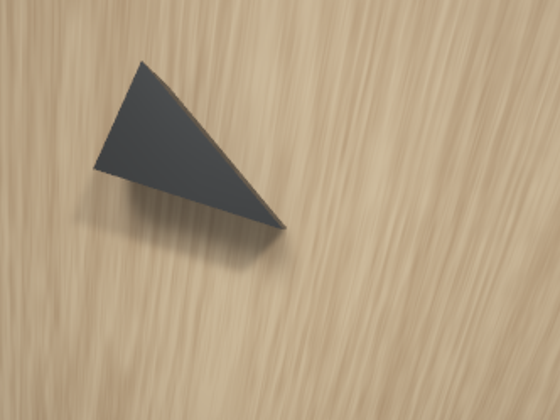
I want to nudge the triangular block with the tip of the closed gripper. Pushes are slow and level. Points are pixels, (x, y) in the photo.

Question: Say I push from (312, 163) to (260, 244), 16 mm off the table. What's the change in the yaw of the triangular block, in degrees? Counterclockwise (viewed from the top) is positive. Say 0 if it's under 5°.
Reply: -23
